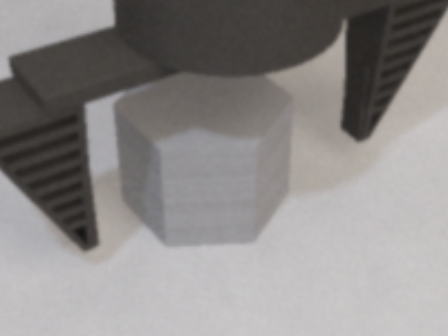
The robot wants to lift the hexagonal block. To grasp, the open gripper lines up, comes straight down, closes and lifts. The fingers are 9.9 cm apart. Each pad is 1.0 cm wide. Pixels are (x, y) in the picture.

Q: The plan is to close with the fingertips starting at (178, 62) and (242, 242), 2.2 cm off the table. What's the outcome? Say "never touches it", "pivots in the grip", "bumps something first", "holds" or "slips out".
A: holds
